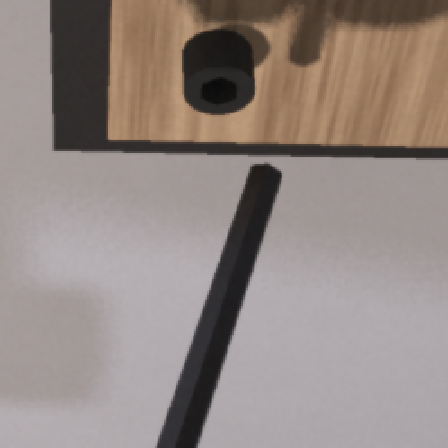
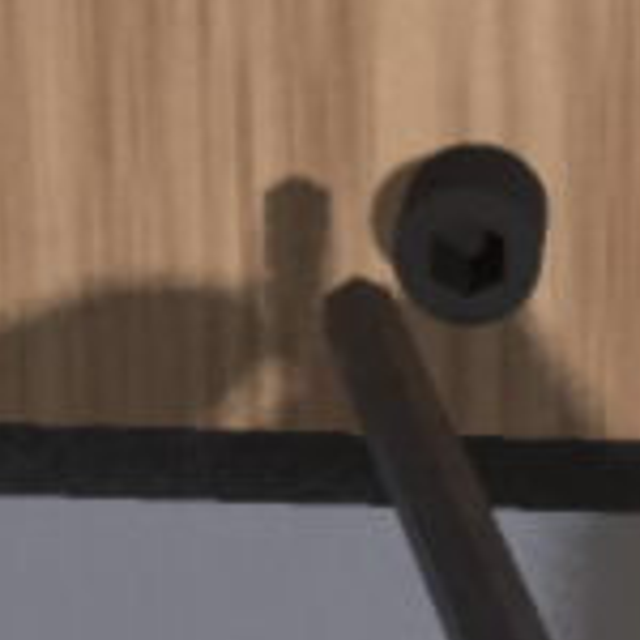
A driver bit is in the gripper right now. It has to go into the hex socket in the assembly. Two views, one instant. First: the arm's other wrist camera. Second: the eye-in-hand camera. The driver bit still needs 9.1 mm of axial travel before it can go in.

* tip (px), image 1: (266, 172)
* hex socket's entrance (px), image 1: (219, 91)
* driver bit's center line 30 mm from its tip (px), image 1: (180, 436)
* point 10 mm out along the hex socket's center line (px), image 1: (224, 166)
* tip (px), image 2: (355, 307)
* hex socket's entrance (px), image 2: (467, 257)
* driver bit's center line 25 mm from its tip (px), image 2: (479, 596)
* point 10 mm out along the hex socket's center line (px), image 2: (447, 356)
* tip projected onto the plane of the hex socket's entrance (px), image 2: (378, 220)
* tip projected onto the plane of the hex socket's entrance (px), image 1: (260, 104)

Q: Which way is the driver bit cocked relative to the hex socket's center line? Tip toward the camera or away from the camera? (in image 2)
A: away

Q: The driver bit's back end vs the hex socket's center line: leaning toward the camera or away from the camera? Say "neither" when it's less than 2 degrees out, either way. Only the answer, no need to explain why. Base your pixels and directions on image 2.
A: toward

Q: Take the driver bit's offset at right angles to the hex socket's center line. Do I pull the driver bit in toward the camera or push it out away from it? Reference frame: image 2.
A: Push it out away from the camera, 0.9 mm.

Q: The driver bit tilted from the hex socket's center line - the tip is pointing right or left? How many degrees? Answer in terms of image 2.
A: left, 18 degrees

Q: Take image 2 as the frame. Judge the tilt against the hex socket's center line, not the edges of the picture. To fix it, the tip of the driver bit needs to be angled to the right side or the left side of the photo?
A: It needs to be angled to the right side.

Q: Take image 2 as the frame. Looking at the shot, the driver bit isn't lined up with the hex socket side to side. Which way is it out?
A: Left
